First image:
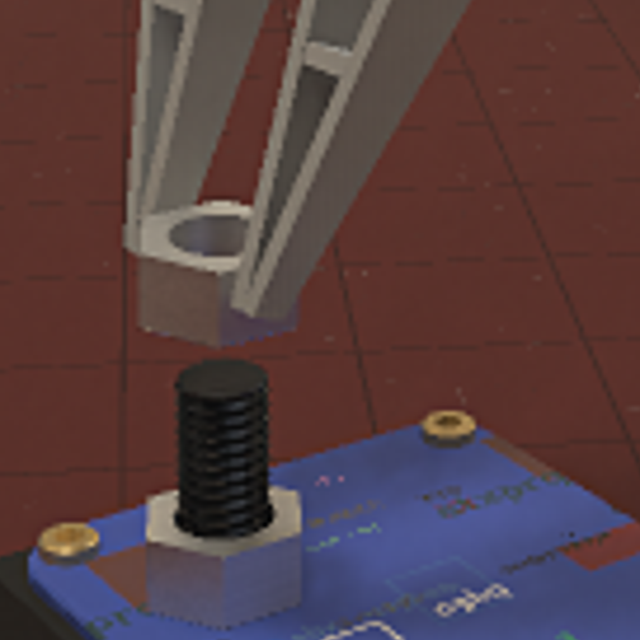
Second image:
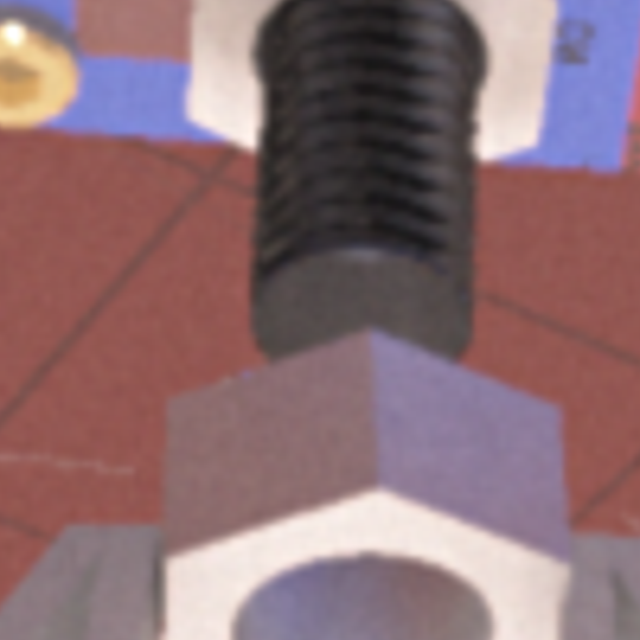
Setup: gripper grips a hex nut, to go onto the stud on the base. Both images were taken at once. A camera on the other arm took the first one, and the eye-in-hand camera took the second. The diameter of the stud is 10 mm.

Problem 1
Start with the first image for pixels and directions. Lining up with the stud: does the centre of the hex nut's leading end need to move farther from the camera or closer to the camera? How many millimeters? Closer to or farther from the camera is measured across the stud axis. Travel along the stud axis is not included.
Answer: Farther, 0.1 mm

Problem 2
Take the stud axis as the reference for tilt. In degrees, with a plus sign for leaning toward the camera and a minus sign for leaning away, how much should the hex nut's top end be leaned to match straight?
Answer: -2.8°

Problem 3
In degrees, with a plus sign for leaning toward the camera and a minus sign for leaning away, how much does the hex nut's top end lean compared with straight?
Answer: +2.8°
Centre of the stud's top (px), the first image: x=222, y=376
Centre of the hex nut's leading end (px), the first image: x=218, y=310
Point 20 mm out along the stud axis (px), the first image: x=219, y=195
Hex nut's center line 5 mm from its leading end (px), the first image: x=219, y=266
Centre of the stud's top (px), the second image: x=361, y=329
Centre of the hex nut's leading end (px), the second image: x=356, y=469
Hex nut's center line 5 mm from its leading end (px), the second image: x=360, y=564
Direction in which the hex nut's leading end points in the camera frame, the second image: [-0.06, -0.82, 0.56]
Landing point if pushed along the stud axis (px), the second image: x=361, y=333
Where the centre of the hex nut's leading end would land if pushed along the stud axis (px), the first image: x=219, y=376

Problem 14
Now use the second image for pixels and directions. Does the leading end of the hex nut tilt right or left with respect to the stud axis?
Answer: Left

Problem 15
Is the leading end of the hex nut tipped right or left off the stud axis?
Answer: Left
